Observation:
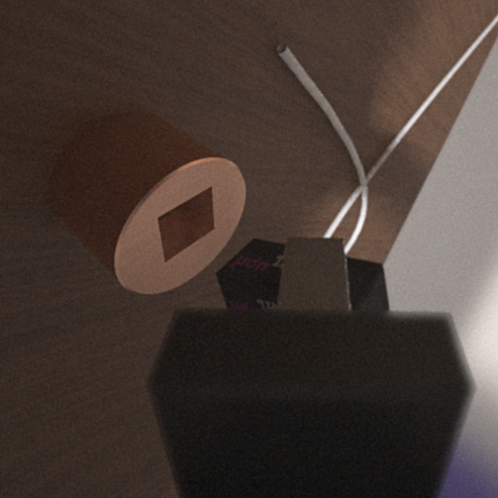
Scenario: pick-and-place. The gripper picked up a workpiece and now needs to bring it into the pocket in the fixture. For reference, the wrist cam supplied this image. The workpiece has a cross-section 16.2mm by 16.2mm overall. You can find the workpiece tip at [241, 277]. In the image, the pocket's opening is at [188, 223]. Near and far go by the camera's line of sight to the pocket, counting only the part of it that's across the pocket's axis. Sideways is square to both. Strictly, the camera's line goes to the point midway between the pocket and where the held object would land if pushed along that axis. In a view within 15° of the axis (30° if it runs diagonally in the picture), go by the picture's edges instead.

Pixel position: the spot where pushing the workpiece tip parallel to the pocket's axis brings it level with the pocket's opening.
[178, 226]
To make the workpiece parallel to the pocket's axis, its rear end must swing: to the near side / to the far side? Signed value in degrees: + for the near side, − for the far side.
-15
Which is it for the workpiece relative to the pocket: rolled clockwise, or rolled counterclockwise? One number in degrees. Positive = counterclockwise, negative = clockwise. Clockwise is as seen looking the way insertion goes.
-3
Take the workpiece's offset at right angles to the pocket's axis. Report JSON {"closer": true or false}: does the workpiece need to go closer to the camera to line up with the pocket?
{"closer": false}
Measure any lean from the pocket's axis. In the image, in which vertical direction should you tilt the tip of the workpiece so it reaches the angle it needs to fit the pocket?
Up
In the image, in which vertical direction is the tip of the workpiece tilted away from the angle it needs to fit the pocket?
Down
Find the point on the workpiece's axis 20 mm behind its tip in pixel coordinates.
[299, 293]
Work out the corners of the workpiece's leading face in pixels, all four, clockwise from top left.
[216, 273], [251, 240], [262, 281], [230, 316]
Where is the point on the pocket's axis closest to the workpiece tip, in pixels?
[251, 273]
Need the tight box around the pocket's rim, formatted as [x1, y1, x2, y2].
[157, 185, 214, 262]
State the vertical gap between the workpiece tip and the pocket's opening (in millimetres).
28.8 mm
